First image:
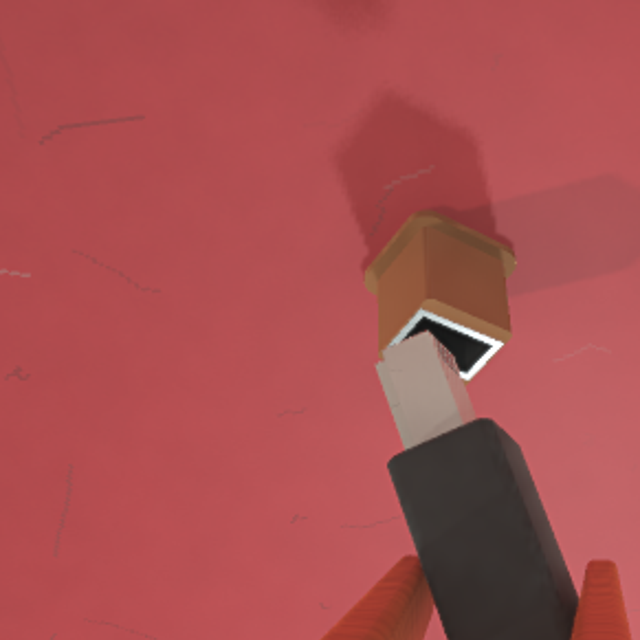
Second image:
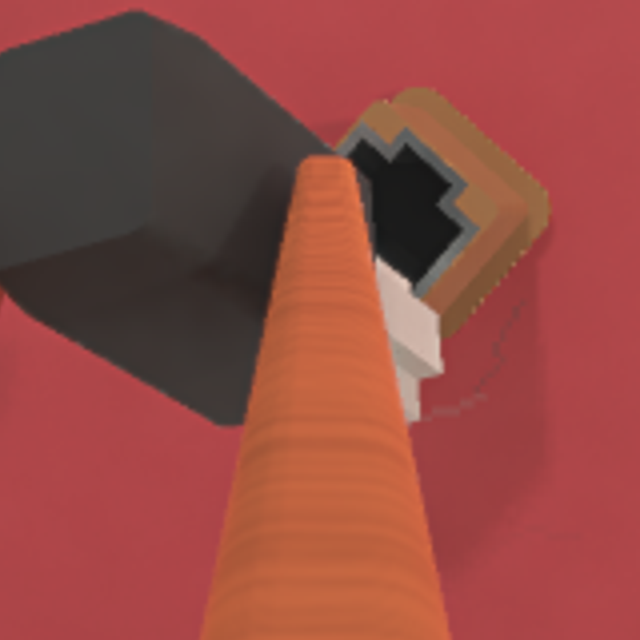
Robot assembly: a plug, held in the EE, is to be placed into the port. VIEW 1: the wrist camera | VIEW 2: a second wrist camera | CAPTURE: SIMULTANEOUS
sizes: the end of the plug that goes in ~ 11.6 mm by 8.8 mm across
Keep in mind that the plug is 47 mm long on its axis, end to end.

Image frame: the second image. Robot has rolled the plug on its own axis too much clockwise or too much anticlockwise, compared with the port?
clockwise

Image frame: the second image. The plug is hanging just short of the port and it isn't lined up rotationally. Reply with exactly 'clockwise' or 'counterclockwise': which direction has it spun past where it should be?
clockwise

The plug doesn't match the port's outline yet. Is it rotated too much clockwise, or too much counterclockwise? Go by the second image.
It's rotated too much clockwise.

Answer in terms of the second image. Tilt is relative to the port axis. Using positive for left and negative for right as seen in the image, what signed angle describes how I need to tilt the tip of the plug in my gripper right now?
13°

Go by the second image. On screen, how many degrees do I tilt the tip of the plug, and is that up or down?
21°, up

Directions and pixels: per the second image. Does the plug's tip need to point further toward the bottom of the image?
No

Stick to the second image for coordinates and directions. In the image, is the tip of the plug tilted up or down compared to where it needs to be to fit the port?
down

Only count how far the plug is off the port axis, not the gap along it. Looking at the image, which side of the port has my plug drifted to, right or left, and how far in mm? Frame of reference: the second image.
Right, 2 mm

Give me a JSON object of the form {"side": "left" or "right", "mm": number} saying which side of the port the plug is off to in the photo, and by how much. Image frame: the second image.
{"side": "right", "mm": 2}

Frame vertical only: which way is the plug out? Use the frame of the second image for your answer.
Toward the bottom

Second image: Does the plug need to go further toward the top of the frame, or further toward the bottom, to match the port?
Further toward the top

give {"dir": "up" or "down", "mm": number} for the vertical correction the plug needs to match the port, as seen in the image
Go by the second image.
{"dir": "up", "mm": 12}
